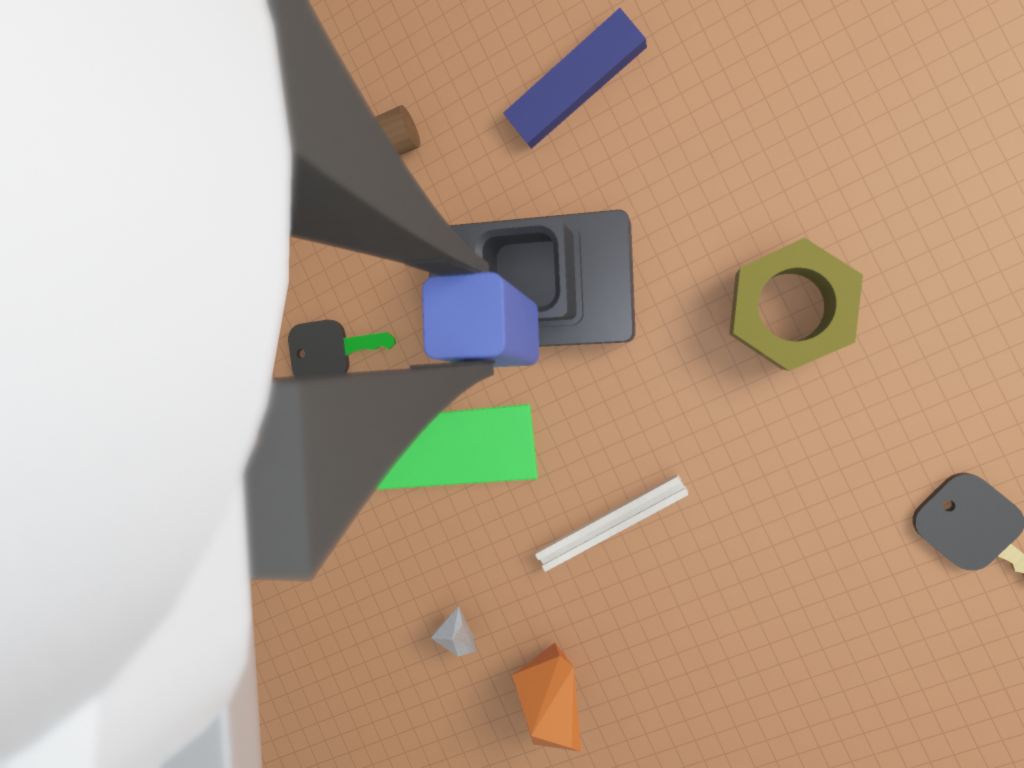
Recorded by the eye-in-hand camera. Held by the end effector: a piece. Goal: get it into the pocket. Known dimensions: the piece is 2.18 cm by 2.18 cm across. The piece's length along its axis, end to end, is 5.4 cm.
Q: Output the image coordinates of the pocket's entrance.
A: (517, 270)

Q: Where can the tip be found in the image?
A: (506, 334)

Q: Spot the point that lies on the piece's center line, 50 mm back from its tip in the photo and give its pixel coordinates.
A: (466, 317)

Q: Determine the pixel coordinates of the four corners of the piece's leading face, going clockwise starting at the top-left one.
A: (475, 304), (536, 301), (538, 364), (477, 366)

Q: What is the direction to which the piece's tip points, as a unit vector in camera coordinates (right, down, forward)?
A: [0.20, 0.02, 0.98]

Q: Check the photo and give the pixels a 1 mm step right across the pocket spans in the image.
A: 2.9

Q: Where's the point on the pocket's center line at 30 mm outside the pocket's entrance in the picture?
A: (494, 259)

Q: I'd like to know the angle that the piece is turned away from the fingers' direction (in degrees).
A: 4°

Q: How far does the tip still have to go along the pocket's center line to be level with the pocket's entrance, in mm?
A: Hard to tell when looking along the axis: about 0 to 21 mm. A look from the side would help.

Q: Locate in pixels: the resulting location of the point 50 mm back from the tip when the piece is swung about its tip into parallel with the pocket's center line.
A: (461, 330)

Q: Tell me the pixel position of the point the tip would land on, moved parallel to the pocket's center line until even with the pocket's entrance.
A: (508, 334)

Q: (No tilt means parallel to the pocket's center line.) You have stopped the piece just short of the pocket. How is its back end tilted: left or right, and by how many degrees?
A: Right, 2°

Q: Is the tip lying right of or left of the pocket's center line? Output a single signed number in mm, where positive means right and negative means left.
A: -3.1

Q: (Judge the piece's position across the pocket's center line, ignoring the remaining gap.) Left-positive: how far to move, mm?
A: -3.1 mm

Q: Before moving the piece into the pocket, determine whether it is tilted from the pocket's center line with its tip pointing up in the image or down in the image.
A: down

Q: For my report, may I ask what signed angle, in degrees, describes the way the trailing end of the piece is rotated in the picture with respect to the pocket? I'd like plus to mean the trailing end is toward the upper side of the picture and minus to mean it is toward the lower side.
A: +4°

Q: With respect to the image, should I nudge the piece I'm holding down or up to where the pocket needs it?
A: up

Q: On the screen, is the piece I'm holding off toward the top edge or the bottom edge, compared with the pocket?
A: bottom

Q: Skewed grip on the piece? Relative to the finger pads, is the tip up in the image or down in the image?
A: down
